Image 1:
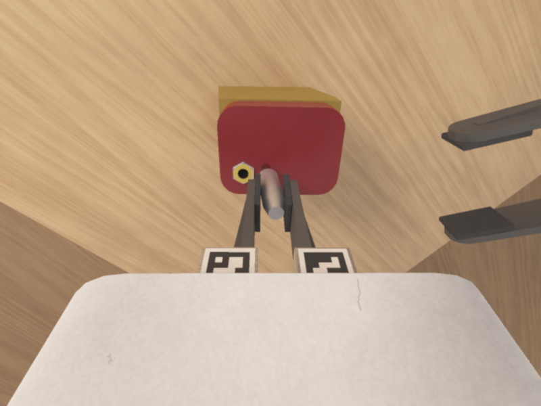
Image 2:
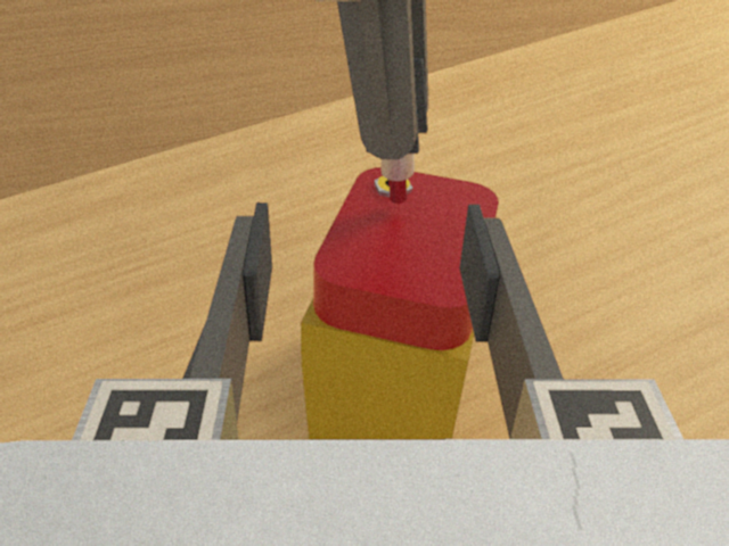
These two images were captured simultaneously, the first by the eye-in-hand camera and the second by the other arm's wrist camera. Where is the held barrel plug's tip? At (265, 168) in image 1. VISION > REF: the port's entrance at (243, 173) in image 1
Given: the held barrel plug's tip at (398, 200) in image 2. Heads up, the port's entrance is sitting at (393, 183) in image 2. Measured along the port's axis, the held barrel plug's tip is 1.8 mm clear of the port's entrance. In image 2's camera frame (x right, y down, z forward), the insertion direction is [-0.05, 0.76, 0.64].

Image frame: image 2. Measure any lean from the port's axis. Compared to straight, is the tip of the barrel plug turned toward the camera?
No
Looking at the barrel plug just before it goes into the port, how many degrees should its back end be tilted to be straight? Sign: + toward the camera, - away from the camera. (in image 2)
-4°
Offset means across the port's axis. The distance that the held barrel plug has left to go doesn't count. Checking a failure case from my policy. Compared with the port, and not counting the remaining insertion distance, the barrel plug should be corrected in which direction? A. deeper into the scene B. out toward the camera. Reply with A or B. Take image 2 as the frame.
A
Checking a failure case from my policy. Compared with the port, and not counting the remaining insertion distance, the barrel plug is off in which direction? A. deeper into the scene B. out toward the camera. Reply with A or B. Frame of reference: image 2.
B
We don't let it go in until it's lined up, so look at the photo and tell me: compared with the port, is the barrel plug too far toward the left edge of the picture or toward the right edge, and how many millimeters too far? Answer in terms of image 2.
Toward the right edge, 1.9 mm
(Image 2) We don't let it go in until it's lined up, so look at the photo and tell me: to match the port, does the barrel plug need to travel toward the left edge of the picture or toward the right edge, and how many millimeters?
Toward the left edge, 1.9 mm
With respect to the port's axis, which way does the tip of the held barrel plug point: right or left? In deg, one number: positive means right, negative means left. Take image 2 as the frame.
5
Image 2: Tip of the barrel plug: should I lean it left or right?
Left.
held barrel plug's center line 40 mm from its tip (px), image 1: (275, 210)
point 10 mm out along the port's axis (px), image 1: (242, 181)
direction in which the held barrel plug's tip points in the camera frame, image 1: [-0.11, -0.53, 0.84]
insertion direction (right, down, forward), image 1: [-0.03, -0.47, 0.88]
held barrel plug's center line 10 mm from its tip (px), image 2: (397, 173)
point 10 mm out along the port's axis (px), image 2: (395, 156)
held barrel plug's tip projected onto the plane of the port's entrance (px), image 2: (397, 205)
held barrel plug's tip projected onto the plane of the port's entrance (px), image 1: (265, 166)
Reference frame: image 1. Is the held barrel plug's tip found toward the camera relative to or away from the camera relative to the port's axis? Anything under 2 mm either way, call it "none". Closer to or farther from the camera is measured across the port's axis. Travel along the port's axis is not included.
toward
